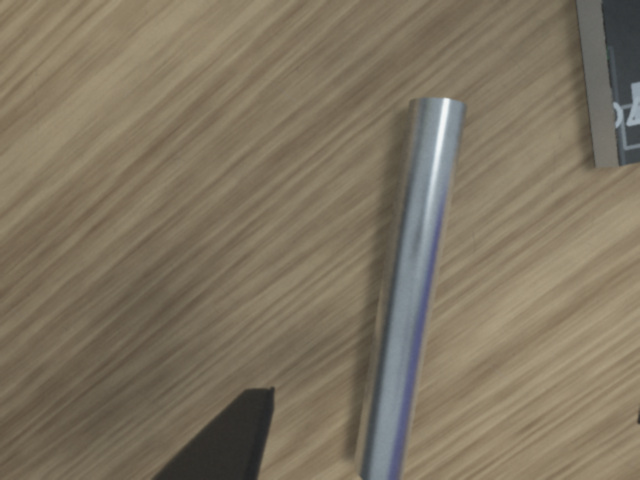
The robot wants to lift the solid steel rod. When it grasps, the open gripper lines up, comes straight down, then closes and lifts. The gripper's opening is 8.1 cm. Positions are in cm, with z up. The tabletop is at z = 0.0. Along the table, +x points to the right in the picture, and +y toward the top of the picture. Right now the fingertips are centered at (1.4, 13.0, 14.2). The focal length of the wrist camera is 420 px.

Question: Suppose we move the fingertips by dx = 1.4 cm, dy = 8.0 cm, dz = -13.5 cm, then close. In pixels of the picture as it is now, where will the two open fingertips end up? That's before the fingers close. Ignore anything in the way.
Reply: (334, 118) and (492, 122)

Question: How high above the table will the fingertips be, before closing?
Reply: 0.7 cm

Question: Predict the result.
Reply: It swings in the fingers, since they grip too far from its center of mass.
